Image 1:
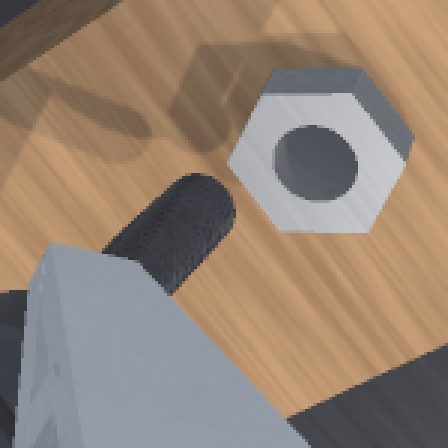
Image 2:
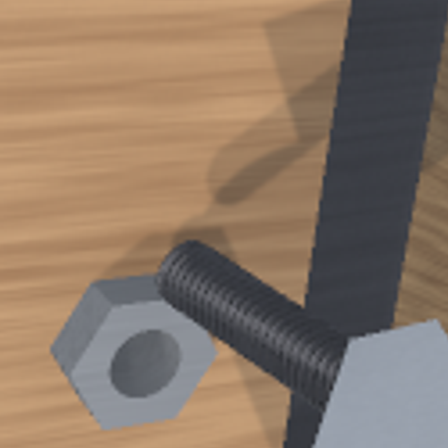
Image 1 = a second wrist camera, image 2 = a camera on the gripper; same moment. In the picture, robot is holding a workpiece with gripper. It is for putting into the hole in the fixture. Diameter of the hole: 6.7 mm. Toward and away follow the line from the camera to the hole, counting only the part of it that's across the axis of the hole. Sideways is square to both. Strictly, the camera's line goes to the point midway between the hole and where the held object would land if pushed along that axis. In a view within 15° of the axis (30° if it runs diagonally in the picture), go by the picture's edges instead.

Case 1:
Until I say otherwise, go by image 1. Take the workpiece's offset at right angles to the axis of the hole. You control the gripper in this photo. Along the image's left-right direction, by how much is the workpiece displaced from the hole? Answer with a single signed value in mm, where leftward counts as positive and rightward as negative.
+7 mm
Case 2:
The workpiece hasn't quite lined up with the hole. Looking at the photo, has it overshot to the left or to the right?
It has overshot to the left.
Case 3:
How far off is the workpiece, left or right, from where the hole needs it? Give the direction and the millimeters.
7 mm left
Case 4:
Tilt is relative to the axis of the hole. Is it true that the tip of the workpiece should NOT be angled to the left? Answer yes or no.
no
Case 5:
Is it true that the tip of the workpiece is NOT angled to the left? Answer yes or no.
yes
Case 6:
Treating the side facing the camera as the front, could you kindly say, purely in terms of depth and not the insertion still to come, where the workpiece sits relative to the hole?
Behind it
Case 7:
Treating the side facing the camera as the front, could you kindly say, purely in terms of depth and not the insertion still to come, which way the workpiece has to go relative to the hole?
Toward the front
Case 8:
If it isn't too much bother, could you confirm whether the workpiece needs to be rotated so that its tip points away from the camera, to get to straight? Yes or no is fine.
No
